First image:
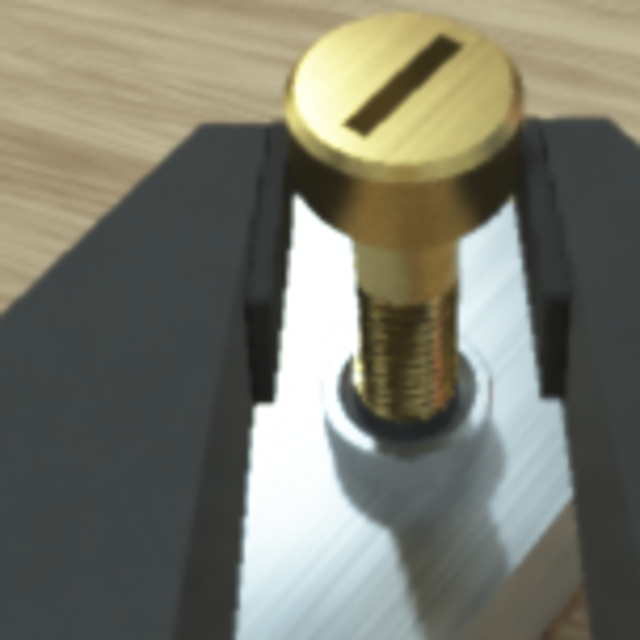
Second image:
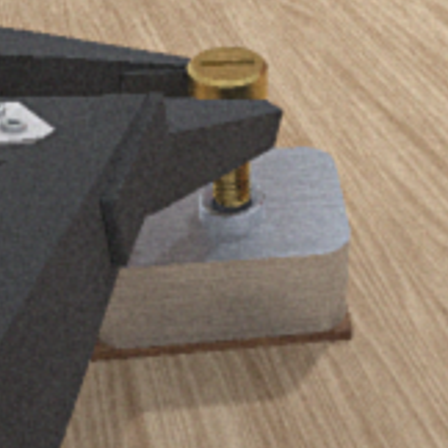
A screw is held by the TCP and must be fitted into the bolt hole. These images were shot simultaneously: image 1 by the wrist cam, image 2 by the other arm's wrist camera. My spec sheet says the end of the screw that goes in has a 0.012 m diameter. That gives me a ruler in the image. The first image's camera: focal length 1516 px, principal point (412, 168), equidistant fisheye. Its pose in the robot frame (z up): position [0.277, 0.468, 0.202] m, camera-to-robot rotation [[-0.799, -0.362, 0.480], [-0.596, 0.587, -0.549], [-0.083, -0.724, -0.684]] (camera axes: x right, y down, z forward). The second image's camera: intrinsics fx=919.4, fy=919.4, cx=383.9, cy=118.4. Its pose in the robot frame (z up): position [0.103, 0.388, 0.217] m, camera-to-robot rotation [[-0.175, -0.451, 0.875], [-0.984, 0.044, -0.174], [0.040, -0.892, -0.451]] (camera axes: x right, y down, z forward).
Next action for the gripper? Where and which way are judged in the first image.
It's lined up and straight, so push it straight in.
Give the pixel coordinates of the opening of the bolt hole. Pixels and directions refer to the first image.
(406, 386)
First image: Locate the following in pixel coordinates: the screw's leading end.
(407, 382)
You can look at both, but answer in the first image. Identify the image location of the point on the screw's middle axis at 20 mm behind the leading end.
(405, 273)
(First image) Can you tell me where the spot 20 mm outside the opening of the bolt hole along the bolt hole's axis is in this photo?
(404, 278)
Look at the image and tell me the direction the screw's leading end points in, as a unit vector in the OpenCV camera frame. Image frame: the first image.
[0.00, 0.69, 0.73]
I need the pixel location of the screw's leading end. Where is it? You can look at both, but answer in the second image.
(232, 195)
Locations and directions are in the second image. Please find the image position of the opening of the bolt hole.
(231, 197)
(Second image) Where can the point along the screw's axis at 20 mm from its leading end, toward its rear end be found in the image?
(230, 142)
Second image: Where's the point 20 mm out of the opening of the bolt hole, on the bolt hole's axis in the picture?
(229, 144)
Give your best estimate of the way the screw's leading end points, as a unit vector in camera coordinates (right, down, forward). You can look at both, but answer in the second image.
[-0.06, 0.84, 0.53]
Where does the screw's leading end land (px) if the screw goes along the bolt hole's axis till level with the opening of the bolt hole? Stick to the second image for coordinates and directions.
(232, 196)
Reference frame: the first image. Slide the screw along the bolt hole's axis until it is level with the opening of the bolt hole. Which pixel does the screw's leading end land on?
(407, 384)
